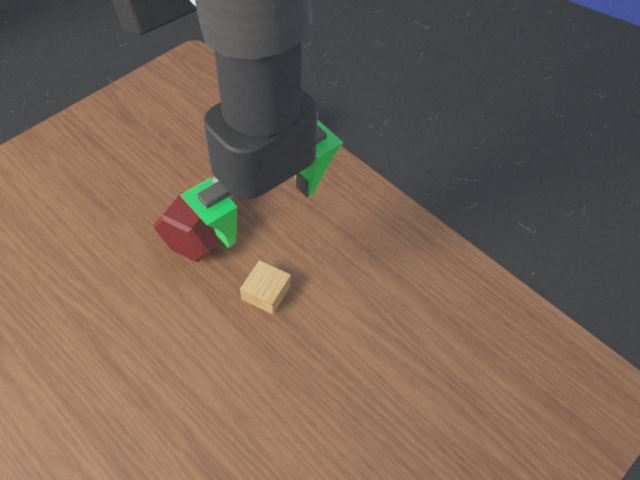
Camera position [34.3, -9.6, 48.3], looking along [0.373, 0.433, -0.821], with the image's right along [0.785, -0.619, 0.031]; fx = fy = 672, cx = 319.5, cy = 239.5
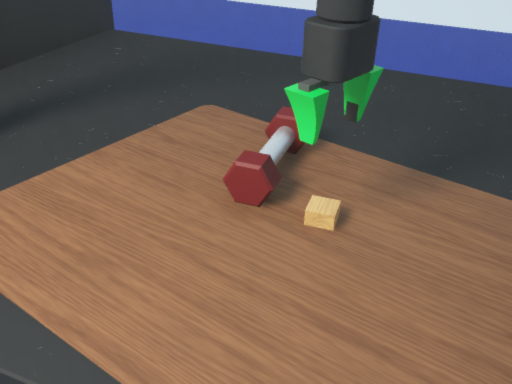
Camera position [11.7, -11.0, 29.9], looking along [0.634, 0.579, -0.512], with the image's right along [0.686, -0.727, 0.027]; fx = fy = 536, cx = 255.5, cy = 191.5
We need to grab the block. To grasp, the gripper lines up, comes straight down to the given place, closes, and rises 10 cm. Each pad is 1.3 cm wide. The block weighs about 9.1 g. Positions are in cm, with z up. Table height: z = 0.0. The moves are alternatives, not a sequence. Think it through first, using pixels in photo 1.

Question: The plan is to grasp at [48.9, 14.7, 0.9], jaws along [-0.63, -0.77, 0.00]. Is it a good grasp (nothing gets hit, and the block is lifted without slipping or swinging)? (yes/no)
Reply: Open fingertips: [255, 322] and [261, 255]
Their height above the table: 0.9 cm
Way in: clear.
The fingers overlap it by 0.8 cm from their tips.
Width at the pads: 3.6 cm
Once gripped, the pads press on it about 10° from head-on.
Weight: about 9.1 g
Center of mass: [265, 287], 0.6 cm horizontally from the middle of where it's gripped
The pads can hold that.
Answer: yes

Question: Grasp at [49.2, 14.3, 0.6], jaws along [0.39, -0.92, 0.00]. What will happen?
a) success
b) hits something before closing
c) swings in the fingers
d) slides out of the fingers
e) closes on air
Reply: Open fingertips: [231, 274] and [298, 308]
Their height above the table: 0.6 cm
Way in: clear.
The fingers overlap it by 1.0 cm from their tips.
Width at the pads: 2.9 cm
Once gripped, the pads press on it head-on.
Weight: about 9.1 g
Center of mass: [265, 287], 0.3 cm horizontally from the middle of where it's gripped
The pads can hold that.
Answer: a

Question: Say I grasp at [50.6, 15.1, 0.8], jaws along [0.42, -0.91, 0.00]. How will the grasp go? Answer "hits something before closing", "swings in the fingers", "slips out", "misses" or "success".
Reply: Open fingertips: [238, 259] and [306, 290]
Their height above the table: 0.8 cm
Way in: clear.
The fingers overlap it by 0.9 cm from their tips.
Width at the pads: 2.8 cm
Once gripped, the pads press on it head-on.
Weight: about 9.1 g
Center of mass: [265, 287], 1.3 cm horizontally from the middle of where it's gripped
The pads can hold that.
Answer: success

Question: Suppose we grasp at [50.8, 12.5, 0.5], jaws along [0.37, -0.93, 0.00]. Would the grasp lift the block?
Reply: Open fingertips: [259, 279] and [326, 314]
Their height above the table: 0.5 cm
Way in: a finger hits the block at [261, 266].
Answer: No
